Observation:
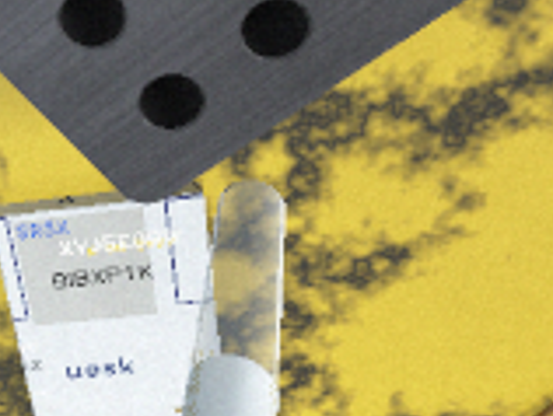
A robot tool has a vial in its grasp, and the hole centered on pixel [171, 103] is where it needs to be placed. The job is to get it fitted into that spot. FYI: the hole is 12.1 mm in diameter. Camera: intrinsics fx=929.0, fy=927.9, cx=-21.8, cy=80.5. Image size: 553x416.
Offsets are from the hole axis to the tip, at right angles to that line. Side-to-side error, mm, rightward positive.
8 mm
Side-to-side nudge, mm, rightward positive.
-8 mm
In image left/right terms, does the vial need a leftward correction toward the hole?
Yes
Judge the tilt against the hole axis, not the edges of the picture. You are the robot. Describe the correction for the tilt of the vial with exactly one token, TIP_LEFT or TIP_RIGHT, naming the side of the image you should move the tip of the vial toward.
TIP_LEFT
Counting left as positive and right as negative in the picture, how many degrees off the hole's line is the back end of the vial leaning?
12°
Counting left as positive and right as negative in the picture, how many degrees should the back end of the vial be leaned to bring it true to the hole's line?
-12°
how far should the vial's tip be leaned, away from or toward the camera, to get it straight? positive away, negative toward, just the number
-9°
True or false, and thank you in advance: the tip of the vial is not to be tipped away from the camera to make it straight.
True
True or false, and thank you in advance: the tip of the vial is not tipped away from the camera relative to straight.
False
